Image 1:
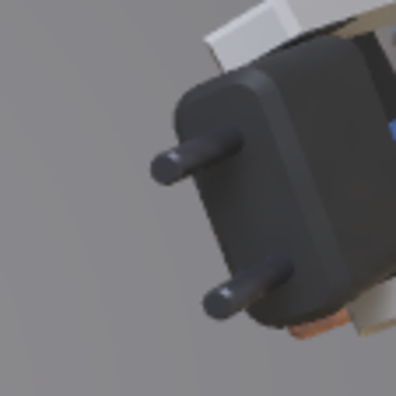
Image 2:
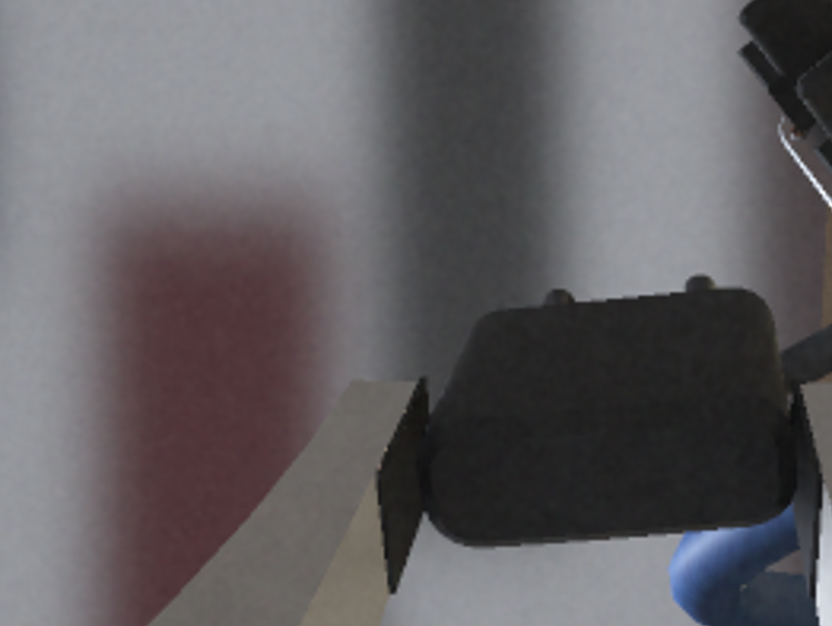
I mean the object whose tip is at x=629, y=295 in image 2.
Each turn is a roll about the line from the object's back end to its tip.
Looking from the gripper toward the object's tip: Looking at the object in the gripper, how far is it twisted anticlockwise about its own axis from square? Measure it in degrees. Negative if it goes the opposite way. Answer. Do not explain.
7
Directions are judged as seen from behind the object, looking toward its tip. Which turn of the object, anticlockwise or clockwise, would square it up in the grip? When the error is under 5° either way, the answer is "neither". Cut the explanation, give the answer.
clockwise
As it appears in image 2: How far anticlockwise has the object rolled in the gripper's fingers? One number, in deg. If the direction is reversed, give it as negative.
7
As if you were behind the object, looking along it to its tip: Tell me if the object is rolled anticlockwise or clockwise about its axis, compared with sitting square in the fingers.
anticlockwise
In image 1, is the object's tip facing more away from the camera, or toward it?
toward
